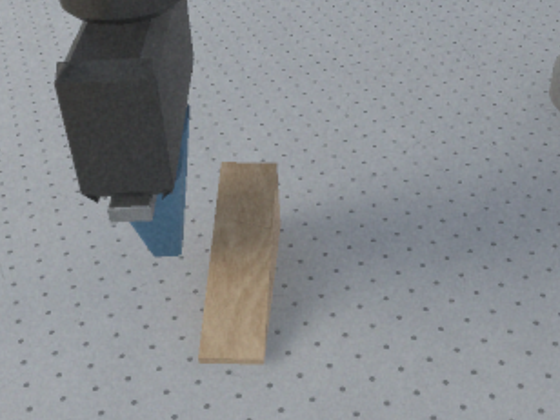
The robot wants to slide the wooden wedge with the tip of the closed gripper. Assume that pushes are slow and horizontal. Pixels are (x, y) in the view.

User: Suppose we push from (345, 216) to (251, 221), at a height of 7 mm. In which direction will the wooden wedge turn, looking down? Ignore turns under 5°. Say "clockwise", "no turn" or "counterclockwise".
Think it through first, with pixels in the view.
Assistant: In the view, it goes mostly left.
The center of mass is at (245, 246). Projected to the push's height, it's at (246, 256).
The push's line passes above the center of mass.
Pushing left, above the center of mass, turns it counterclockwise.
Answer: counterclockwise
